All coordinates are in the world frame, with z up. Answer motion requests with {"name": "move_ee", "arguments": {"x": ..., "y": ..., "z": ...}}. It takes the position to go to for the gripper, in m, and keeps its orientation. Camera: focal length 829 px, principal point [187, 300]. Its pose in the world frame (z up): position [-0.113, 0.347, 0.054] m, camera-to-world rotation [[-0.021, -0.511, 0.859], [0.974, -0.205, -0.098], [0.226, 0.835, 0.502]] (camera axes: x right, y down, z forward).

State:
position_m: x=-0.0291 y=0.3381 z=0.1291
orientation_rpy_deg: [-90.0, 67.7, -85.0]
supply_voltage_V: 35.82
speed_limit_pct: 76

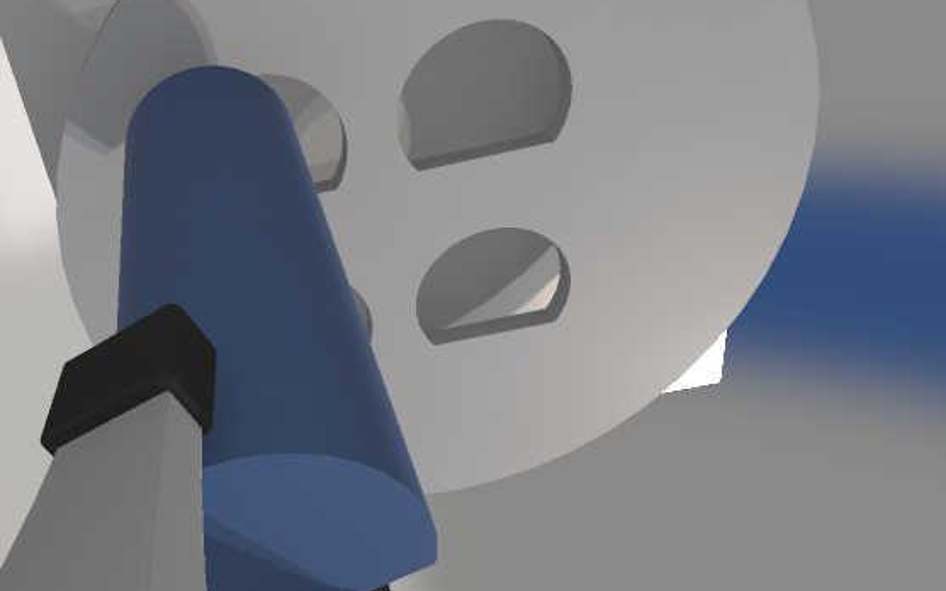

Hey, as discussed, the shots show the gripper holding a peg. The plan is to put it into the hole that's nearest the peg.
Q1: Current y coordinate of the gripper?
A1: 0.3381

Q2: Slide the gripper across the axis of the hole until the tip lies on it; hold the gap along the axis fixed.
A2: {"name": "move_ee", "arguments": {"x": -0.0291, "y": 0.3500, "z": 0.1390}}
